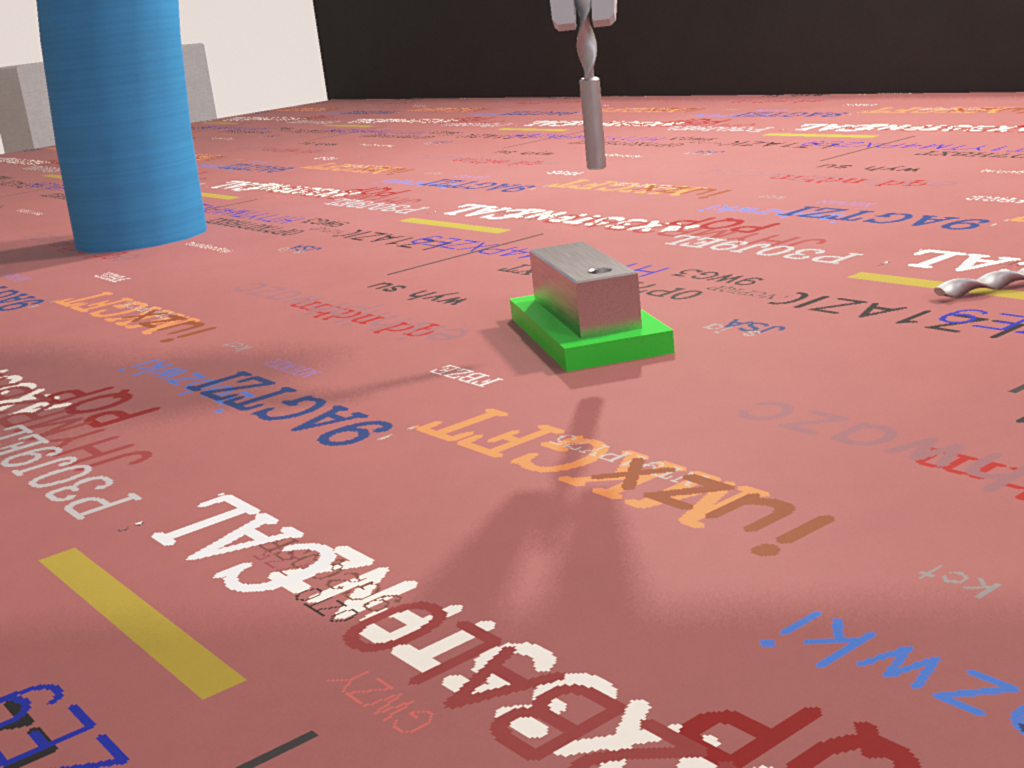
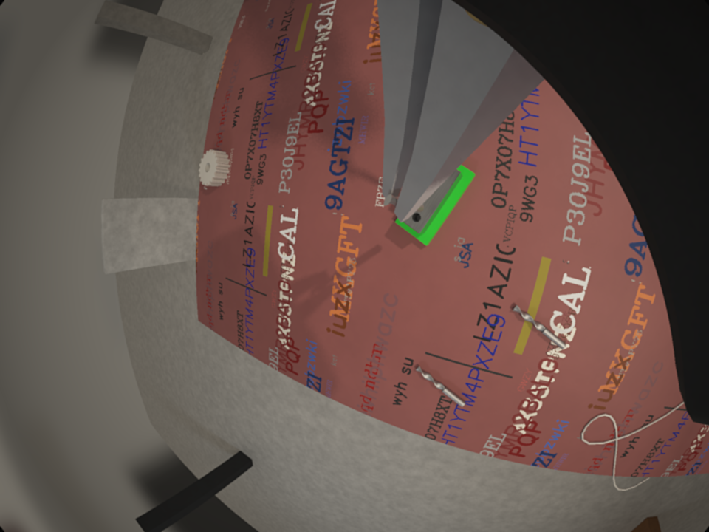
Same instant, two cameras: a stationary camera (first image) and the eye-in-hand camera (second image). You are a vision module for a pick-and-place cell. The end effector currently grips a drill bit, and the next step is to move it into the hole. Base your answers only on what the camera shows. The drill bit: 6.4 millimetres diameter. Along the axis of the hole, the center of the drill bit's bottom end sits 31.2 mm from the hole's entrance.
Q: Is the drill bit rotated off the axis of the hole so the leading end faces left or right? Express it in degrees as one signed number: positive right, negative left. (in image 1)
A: 0
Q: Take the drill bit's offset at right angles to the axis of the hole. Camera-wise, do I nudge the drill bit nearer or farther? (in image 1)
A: nearer
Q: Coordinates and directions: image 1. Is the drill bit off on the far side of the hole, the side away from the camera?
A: Yes
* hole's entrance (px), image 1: (599, 270)
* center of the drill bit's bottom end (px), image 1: (596, 168)
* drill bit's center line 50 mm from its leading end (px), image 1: (583, 9)
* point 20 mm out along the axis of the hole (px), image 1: (594, 209)
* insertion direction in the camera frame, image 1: [0.11, 0.95, 0.30]
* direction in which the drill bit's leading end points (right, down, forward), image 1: [0.10, 0.95, 0.30]
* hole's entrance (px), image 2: (416, 217)
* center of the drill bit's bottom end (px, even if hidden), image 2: (419, 207)
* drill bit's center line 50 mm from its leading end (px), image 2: (397, 202)
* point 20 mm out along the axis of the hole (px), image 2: (409, 216)
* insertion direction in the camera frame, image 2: [0.46, -0.14, 0.88]
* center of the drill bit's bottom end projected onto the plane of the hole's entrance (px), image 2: (429, 209)
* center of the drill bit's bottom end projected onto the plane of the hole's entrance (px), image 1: (605, 262)
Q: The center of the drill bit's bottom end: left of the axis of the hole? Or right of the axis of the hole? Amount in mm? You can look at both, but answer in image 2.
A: right, 10.6 mm
